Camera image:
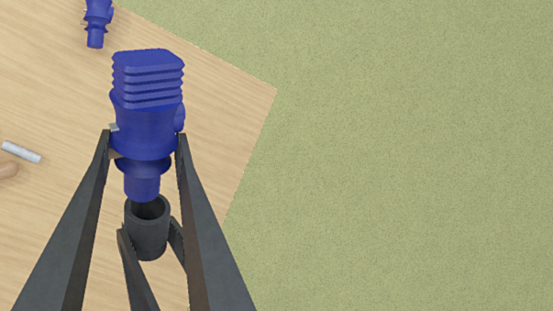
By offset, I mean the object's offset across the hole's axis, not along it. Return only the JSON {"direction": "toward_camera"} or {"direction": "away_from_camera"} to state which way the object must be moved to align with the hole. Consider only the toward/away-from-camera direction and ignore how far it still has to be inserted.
{"direction": "away_from_camera"}

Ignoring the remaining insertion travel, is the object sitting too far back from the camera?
No.

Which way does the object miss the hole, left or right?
left
